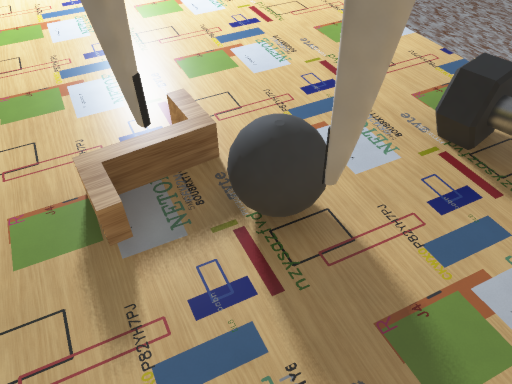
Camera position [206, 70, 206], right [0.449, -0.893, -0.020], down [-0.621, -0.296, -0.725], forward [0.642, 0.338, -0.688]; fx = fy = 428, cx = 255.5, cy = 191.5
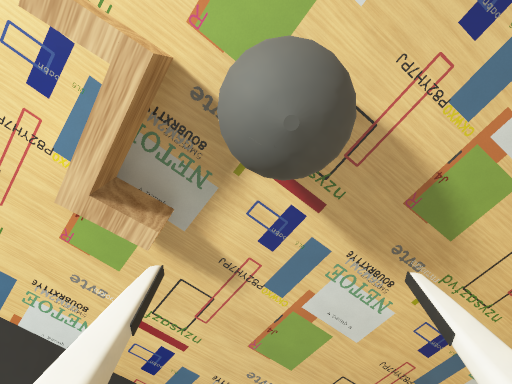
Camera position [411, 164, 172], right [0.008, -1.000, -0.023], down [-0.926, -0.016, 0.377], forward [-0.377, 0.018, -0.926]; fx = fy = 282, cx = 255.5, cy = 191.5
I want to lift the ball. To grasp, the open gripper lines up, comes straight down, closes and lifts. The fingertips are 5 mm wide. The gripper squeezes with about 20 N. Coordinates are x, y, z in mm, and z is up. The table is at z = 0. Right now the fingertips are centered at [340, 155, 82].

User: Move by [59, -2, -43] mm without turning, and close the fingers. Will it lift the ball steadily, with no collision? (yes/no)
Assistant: yes

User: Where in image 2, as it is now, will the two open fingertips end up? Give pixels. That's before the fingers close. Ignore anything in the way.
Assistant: [184, 102] and [392, 106]

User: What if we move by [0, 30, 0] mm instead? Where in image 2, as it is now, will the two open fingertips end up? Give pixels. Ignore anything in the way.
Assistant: [87, 268] and [326, 274]

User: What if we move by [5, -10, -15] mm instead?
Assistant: [197, 240] and [416, 245]
